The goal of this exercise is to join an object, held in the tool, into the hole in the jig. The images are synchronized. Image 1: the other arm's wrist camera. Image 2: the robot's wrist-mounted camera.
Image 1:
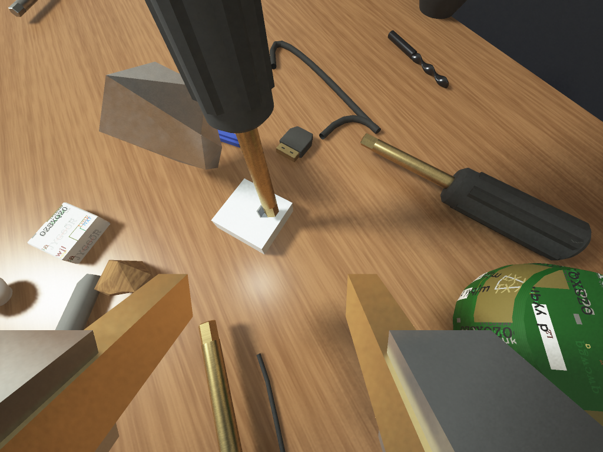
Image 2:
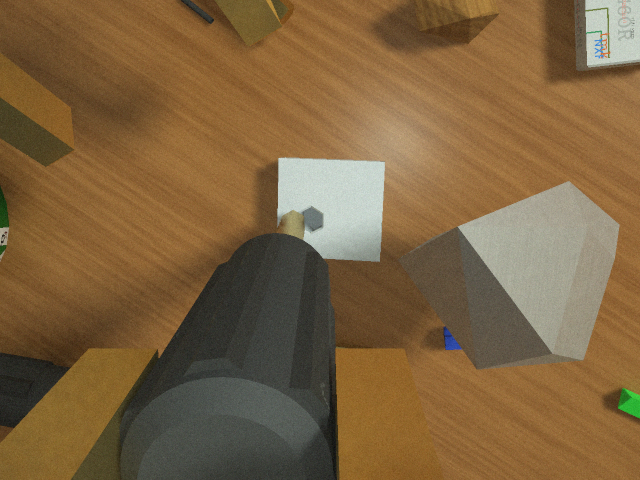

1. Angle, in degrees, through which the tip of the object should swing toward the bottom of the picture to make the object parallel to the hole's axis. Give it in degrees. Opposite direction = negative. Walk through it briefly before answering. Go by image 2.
Tip at [293, 221]
50 mm back along its center line: [282, 261]
If it were straight, that would be at [261, 246]
The difference has a component of 15.2 px toward the bottom of the picture
At about 3.56 px/mm, that's 15.2 / 3.56 = 4.3 mm
Its rear end leans asin(4.3 / 50) = 5° that way, so its tip points toward the top of the picture
Answer: 5
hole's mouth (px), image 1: [264, 211]
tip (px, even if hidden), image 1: [271, 212]
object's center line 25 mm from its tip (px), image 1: [263, 186]
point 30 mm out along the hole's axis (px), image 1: [256, 185]
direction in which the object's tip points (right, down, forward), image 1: [0.07, 0.50, 0.86]
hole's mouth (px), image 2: [310, 220]
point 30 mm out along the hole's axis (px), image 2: [296, 232]
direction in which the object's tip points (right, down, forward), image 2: [0.00, -0.24, 0.97]
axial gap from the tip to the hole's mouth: 3.7 mm
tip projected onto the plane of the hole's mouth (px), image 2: [295, 220]
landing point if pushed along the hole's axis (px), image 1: [272, 214]

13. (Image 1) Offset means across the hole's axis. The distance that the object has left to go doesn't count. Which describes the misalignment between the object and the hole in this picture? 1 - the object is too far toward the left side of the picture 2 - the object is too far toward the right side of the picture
2
